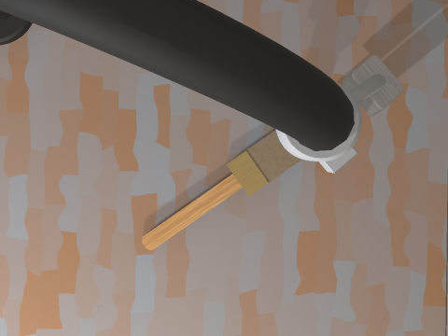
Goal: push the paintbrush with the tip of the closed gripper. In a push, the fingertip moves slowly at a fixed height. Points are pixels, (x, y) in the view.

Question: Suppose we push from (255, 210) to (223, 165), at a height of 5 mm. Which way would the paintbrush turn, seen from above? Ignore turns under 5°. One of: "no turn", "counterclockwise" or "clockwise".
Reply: counterclockwise
